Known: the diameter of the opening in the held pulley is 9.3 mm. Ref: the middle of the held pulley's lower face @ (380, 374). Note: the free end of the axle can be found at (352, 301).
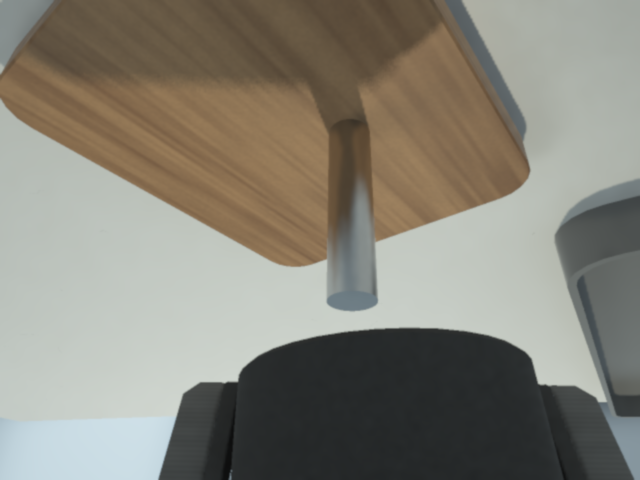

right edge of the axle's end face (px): (378, 301)
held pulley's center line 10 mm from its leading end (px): (387, 452)
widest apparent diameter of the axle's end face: 52 px
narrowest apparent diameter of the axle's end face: 20 px
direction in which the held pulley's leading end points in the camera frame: [-0.02, -0.85, 0.52]
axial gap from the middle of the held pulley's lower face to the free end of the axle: 12 mm
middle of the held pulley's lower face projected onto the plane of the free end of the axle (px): (377, 295)
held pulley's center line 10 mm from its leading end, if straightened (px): (384, 452)
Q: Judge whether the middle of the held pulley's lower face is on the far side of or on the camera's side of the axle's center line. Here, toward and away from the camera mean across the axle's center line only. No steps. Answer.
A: camera's side
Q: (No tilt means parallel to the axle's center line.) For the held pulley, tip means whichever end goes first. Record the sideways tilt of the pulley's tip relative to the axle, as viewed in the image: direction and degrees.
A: Left, 2°
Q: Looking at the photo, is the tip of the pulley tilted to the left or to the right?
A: To the left.
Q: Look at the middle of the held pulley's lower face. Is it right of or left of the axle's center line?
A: right
